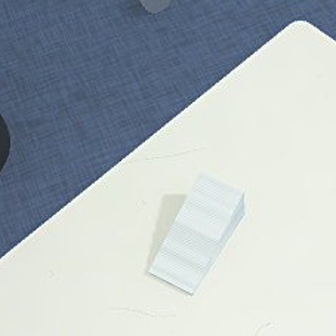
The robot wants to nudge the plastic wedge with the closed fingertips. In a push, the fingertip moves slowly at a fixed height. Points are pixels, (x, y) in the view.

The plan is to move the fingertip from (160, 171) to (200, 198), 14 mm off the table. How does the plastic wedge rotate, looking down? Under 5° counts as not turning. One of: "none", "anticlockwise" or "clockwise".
clockwise
